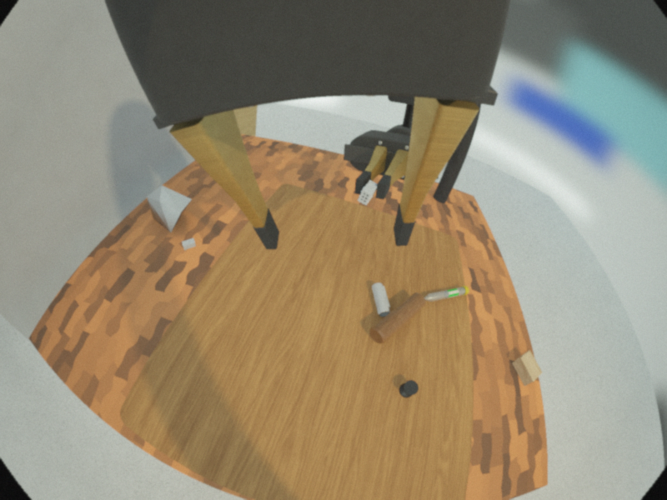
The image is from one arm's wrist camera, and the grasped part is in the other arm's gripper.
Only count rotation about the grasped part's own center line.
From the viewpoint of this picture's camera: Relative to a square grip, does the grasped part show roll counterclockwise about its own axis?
No
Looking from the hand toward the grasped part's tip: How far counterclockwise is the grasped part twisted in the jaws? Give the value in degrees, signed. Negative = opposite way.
18
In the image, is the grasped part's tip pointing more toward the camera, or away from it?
Toward
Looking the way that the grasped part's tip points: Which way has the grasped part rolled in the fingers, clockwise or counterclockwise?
Counterclockwise
